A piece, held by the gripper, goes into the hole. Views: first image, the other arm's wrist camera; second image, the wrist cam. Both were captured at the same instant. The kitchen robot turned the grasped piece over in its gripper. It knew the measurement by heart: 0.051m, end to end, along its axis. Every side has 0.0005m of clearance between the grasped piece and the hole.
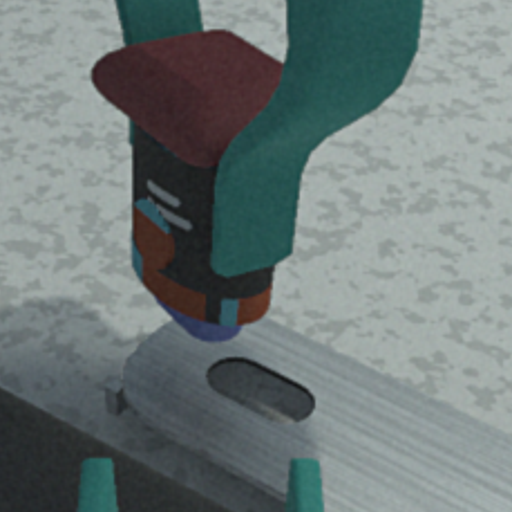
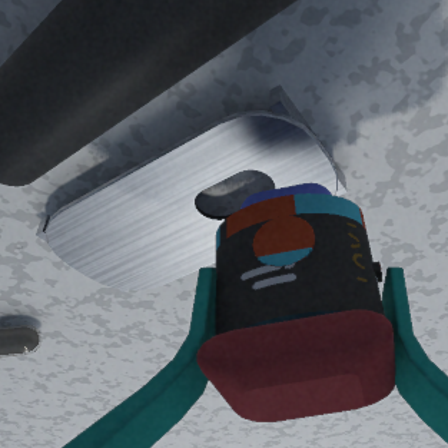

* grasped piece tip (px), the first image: (197, 311)
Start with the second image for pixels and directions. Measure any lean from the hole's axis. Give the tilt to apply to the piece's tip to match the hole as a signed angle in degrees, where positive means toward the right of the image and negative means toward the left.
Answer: +3°
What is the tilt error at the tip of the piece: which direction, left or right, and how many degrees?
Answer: Left, 3°
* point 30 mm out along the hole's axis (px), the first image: (274, 267)
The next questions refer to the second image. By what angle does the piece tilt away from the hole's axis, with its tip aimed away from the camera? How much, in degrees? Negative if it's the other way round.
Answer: -2
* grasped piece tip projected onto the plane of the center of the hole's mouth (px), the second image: (285, 171)
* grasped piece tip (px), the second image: (286, 203)
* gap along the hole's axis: 11.7 mm
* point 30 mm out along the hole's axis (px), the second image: (229, 285)
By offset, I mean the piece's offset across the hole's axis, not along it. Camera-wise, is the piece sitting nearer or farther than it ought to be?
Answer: nearer
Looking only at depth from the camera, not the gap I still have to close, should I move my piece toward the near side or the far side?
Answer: Toward the far side.
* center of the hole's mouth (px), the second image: (234, 196)
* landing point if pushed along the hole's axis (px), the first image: (195, 355)
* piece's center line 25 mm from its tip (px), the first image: (204, 198)
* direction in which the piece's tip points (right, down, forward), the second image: [-0.09, -0.81, 0.58]
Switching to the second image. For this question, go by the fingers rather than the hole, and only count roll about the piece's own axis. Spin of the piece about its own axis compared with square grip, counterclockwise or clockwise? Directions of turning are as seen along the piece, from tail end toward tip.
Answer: counterclockwise
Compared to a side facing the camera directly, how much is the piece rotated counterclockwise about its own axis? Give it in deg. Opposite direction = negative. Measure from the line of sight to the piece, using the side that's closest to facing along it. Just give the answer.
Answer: 7
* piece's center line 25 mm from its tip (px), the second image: (295, 287)
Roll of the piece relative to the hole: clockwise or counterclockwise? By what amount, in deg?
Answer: 21° clockwise
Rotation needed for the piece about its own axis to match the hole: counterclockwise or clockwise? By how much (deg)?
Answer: 21° counterclockwise
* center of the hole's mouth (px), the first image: (260, 389)
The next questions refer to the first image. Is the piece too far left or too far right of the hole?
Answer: left
